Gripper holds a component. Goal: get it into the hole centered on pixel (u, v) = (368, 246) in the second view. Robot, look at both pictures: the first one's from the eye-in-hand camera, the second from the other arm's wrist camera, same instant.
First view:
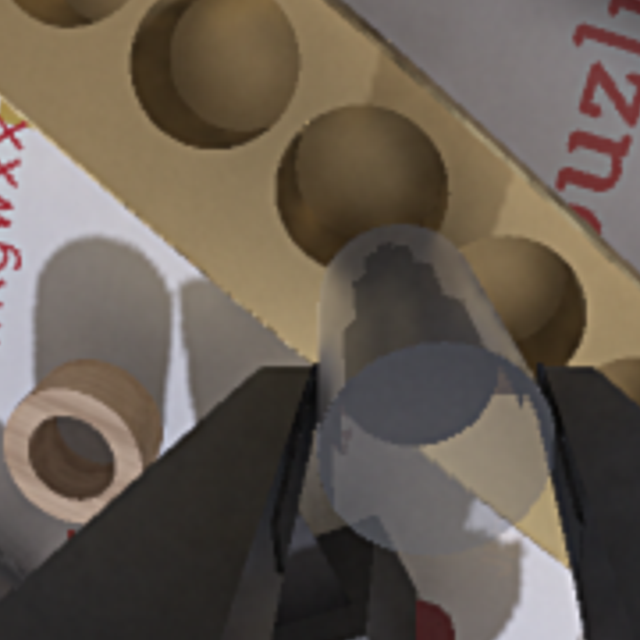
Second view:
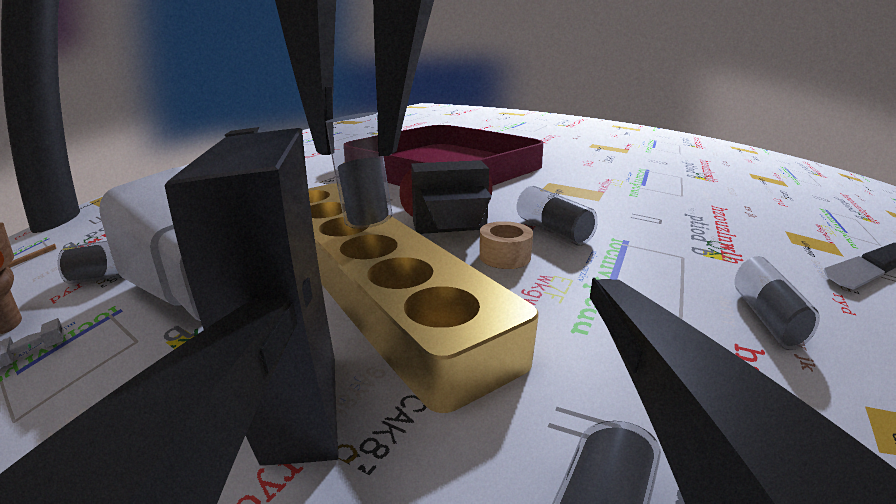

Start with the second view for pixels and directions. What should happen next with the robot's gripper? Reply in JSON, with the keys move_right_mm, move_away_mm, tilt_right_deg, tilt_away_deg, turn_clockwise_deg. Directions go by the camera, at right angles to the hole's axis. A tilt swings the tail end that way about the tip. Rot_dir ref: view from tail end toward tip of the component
{"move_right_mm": -1.1, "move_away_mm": -15.3, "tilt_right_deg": 6, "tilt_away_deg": -3, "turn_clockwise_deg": 0}
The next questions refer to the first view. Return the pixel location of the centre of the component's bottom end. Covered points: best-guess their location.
x=398, y=299
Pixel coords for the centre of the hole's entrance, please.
x=361, y=191
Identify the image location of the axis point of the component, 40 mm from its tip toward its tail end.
x=429, y=420
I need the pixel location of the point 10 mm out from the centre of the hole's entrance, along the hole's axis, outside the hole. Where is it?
x=356, y=206
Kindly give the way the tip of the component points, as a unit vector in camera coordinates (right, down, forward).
[-0.11, -0.31, 0.94]
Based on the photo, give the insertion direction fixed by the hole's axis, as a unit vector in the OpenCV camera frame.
[0.00, -0.32, 0.95]
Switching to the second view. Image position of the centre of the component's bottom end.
x=368, y=220
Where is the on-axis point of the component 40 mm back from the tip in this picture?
x=353, y=133
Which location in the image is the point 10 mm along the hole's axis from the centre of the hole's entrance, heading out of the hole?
x=366, y=224
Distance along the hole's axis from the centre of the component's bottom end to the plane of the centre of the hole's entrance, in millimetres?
5.9 mm
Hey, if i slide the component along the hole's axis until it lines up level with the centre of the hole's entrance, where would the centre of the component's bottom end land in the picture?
x=369, y=232
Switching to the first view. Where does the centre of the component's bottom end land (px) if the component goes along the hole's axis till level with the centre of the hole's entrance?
x=399, y=287
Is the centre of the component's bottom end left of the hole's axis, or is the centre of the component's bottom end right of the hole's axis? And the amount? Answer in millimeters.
Right, 5.4 mm
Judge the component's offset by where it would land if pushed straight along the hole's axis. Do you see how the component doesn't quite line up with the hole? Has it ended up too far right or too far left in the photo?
It's ended up too far right.
